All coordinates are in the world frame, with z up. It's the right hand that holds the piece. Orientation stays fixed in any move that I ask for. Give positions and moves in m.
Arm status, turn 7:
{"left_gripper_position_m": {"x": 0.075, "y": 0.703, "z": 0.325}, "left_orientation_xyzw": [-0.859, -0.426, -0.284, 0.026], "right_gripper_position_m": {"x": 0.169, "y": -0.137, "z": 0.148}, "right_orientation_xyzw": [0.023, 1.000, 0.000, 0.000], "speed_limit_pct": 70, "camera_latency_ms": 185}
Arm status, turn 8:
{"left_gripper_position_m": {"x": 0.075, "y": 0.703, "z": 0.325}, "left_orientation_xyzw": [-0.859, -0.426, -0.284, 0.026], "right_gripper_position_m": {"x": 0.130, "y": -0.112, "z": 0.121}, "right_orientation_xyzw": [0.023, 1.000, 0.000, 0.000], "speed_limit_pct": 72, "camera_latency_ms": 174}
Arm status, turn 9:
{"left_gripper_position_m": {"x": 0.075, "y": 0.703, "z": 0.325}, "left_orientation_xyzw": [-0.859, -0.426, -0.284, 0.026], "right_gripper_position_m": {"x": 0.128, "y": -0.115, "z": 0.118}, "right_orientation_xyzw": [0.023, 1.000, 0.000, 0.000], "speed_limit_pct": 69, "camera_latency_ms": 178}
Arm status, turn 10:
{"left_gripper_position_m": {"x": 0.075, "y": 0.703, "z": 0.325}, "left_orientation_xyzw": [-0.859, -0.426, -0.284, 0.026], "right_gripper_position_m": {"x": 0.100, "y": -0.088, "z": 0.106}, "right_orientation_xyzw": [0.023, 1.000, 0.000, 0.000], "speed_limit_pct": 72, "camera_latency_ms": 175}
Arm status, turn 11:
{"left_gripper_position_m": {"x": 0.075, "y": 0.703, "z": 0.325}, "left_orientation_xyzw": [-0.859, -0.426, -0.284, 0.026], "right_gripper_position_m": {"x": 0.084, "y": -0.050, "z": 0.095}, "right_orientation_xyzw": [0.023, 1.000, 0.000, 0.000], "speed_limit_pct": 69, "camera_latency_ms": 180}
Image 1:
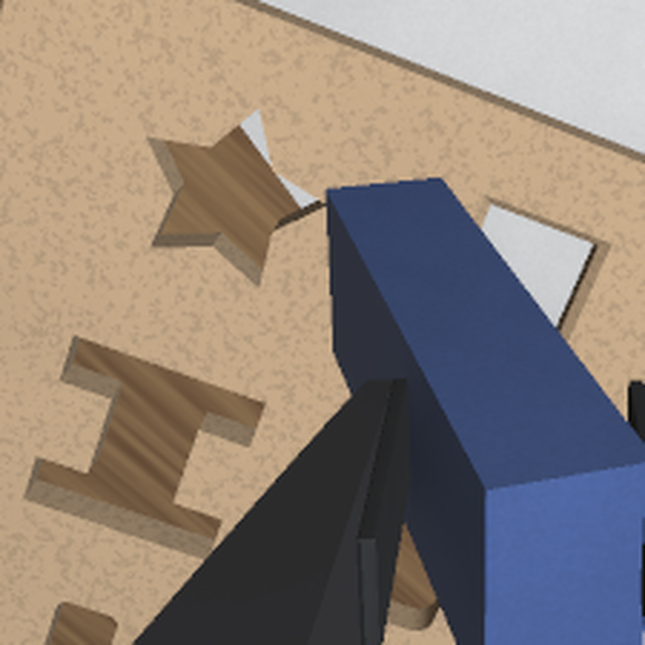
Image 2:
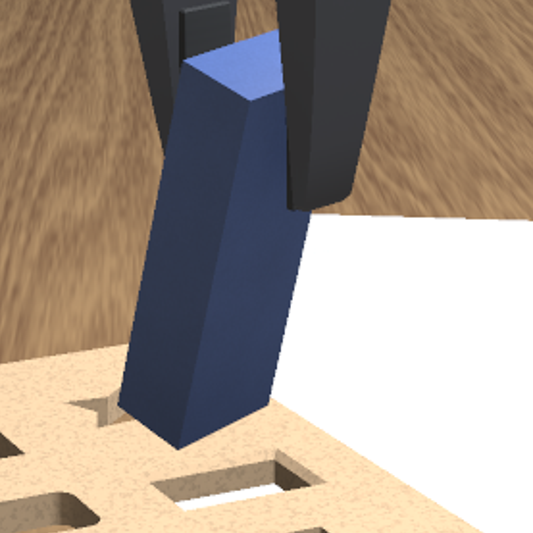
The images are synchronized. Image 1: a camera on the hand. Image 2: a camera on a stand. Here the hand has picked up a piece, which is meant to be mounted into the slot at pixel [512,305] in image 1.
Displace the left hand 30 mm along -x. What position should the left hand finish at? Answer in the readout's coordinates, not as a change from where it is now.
{"x": 0.045, "y": 0.703, "z": 0.325}
